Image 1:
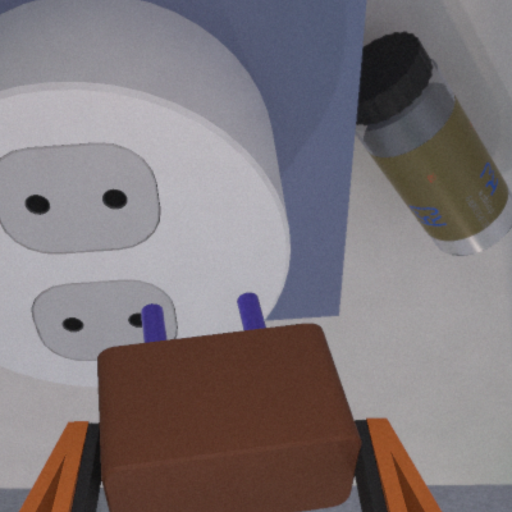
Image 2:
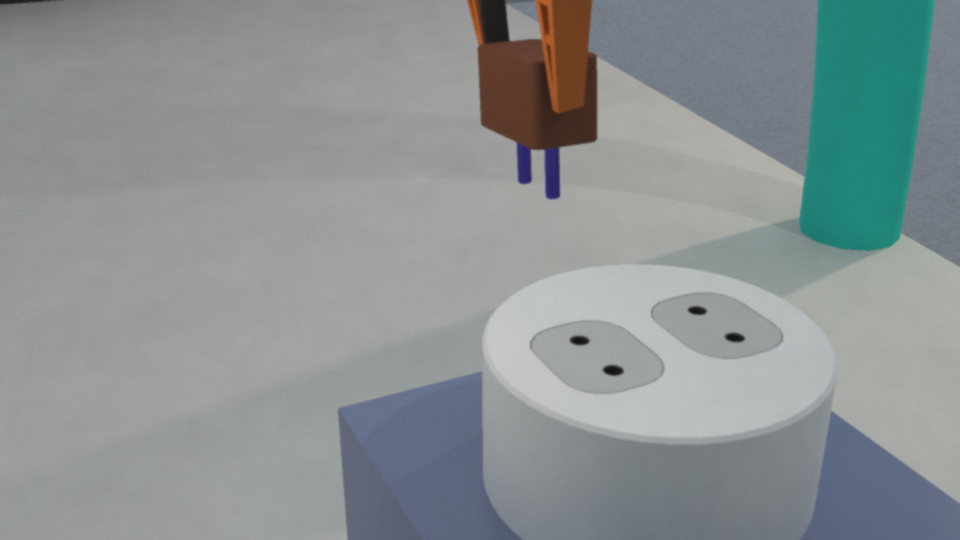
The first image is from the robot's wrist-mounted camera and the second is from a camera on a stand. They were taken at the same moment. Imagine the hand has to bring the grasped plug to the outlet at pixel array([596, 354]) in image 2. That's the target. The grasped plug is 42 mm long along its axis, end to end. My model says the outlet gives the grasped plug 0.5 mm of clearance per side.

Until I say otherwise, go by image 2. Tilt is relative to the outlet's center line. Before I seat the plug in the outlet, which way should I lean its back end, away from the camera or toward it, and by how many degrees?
Toward the camera, by 6 degrees.
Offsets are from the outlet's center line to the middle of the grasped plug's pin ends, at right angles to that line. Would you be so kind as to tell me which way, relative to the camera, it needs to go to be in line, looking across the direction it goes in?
Toward the camera
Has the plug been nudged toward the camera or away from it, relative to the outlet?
Away from it
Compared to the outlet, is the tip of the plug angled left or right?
Right.
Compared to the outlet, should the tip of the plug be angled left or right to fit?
Left.
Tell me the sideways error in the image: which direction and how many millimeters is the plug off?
Left, 18.7 mm
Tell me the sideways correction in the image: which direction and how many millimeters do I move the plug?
Right, 18.7 mm
